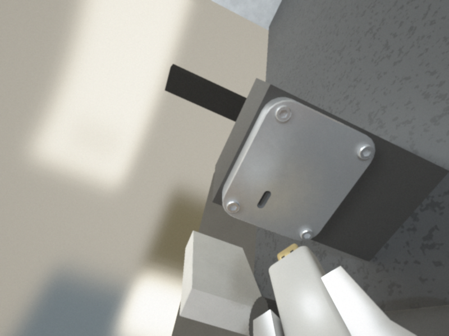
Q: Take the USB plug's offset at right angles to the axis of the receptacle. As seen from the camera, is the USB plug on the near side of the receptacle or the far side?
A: far
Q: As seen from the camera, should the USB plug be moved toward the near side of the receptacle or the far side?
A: near
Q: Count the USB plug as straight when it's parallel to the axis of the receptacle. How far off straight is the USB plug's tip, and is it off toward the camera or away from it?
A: 6°, away from the camera
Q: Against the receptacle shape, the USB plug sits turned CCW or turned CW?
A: CW
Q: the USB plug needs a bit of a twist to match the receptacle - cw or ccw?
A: ccw
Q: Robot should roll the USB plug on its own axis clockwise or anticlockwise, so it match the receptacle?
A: anticlockwise
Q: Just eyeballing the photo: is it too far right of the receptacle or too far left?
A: It's too far right.
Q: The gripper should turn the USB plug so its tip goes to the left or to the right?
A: So the tip goes to the right.
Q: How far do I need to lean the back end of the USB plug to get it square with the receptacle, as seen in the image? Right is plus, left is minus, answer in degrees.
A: -2°
